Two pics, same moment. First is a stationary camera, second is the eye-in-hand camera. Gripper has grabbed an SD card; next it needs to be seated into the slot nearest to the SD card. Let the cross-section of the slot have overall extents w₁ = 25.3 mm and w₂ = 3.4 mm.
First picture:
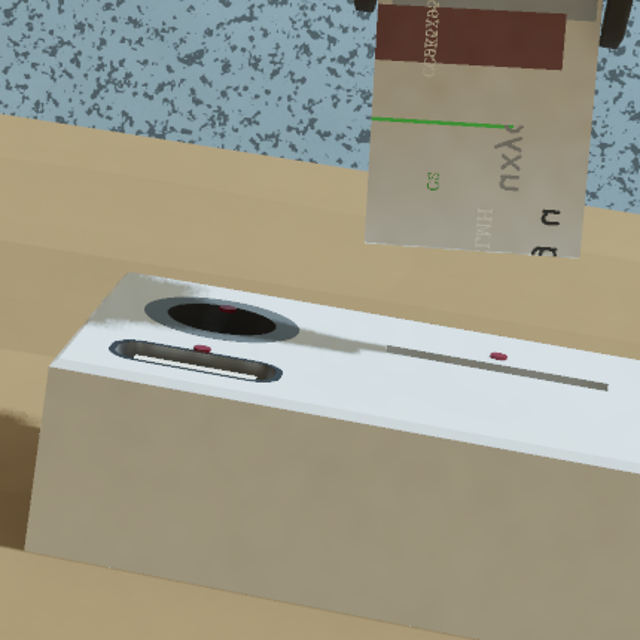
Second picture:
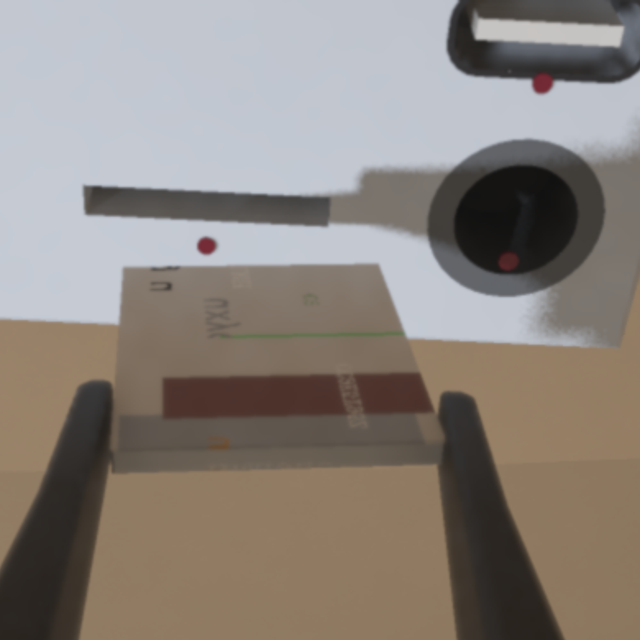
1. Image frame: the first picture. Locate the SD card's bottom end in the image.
(471, 248)

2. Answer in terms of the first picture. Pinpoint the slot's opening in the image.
(496, 367)

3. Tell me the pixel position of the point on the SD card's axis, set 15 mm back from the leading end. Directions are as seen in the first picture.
(481, 121)

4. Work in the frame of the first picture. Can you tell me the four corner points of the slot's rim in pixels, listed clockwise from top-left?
(387, 344), (608, 383), (607, 391), (384, 352)

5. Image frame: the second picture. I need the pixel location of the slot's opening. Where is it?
(206, 206)

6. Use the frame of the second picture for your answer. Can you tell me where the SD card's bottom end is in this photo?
(251, 274)

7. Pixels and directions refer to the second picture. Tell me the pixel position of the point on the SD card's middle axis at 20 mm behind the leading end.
(267, 377)

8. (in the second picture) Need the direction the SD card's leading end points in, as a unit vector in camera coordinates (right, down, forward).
[-0.08, -0.53, 0.84]

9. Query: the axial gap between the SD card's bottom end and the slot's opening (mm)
13.3 mm

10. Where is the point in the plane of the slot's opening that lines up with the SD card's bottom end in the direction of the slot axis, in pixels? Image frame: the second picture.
(256, 207)

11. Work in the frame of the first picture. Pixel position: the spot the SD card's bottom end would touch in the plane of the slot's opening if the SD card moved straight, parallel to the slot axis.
(451, 360)

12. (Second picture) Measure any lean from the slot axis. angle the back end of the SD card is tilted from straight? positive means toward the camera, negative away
+7°

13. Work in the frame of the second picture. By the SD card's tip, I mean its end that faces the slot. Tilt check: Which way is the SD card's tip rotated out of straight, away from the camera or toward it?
The tip is rotated 7° away from the camera.

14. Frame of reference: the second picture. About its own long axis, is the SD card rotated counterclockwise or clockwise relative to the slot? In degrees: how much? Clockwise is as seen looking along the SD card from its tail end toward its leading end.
Counterclockwise, 1°

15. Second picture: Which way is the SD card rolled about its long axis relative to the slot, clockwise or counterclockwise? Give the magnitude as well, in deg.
Counterclockwise, 1°

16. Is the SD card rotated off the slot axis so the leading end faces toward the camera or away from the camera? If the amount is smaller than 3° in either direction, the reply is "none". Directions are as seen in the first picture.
Away

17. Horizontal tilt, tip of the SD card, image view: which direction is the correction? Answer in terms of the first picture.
Left
